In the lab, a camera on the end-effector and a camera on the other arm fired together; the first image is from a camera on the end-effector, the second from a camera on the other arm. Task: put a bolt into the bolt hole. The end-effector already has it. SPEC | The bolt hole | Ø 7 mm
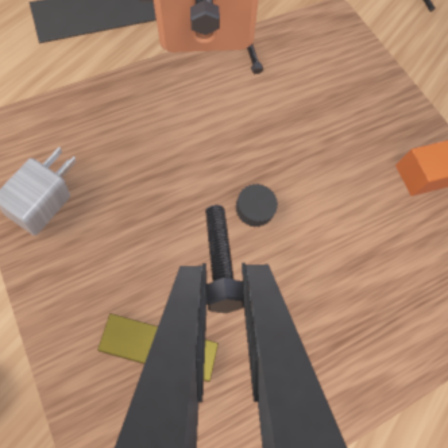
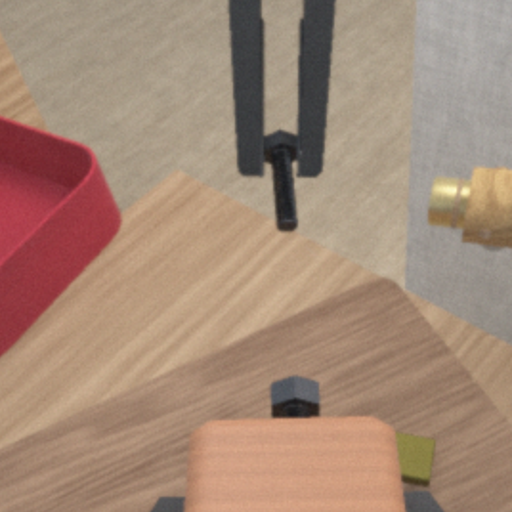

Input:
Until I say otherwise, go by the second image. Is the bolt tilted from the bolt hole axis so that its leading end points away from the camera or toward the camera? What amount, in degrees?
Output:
Away, 12 deg

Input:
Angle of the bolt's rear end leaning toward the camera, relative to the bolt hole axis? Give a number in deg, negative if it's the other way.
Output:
+12

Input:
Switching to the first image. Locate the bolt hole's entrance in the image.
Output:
(204, 34)

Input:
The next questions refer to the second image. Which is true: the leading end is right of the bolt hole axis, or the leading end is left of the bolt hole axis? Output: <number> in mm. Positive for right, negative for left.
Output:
0

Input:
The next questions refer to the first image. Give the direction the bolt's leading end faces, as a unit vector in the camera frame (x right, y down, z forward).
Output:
[-0.08, -0.77, 0.63]

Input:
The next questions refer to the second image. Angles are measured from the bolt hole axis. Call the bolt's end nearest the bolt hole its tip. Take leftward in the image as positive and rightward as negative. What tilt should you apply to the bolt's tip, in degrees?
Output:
3°

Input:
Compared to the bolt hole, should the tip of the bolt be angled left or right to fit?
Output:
Left.

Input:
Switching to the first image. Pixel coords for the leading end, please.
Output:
(215, 209)

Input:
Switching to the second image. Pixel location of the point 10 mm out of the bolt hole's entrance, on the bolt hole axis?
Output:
(295, 439)

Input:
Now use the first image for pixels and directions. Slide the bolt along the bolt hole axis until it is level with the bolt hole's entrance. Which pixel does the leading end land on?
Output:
(205, 27)

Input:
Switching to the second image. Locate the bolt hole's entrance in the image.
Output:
(297, 482)

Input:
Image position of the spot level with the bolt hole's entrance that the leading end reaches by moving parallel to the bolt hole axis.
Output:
(295, 476)

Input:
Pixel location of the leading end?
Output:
(287, 227)

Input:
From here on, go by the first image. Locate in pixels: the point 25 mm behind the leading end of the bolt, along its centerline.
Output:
(224, 291)

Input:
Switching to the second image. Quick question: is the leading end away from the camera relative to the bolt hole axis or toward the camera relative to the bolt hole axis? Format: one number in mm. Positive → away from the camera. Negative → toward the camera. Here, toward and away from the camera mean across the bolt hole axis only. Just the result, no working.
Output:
-3

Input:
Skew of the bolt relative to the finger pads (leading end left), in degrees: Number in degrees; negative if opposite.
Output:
-5
